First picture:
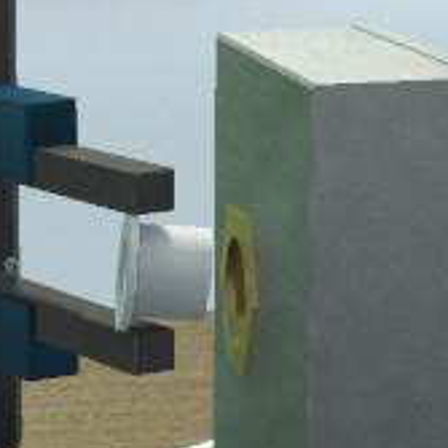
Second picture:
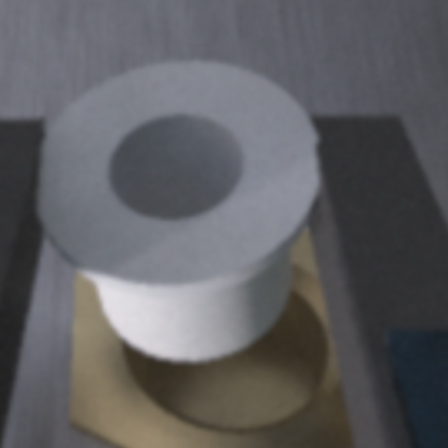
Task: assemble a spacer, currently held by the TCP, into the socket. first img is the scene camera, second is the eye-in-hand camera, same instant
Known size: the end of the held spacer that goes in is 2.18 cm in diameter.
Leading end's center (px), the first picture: (205, 275)
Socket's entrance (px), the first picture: (235, 290)
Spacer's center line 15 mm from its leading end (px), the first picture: (141, 270)
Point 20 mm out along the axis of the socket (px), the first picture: (150, 294)
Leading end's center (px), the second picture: (195, 276)
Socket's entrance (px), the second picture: (234, 335)
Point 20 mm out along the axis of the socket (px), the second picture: (240, 220)
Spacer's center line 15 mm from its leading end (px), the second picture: (180, 193)
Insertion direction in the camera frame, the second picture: [0.01, 0.69, 0.72]
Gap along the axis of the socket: 7.5 mm
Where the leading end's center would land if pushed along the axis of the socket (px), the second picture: (194, 317)
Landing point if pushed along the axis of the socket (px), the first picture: (237, 273)
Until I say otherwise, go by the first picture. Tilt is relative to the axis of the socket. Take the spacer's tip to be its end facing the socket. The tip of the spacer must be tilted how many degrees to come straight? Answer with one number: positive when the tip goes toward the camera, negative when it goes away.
-2°
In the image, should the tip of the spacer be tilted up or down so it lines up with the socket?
up
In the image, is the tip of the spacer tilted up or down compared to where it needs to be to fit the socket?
down
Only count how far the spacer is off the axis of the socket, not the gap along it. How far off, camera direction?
3.5 mm too close to the camera.
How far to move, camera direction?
3.5 mm away from the camera.
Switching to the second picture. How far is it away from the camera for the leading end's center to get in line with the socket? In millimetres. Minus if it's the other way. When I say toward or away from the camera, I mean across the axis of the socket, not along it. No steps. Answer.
-2.4
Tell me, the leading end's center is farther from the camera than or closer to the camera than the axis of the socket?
Farther
